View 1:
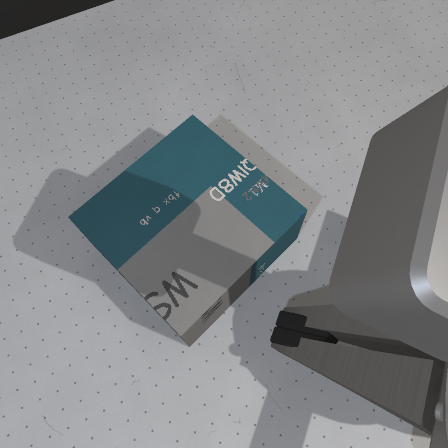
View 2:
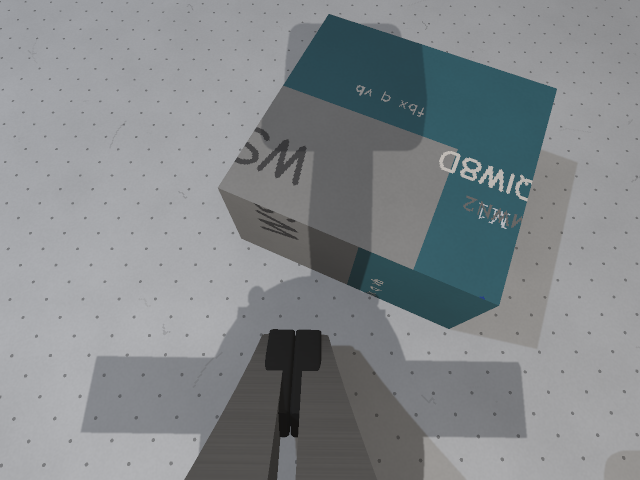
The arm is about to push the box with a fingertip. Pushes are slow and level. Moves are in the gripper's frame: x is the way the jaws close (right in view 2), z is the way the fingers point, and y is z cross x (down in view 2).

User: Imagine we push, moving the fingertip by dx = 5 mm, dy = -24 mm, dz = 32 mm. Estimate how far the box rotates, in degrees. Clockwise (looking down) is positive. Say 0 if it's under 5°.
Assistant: 10
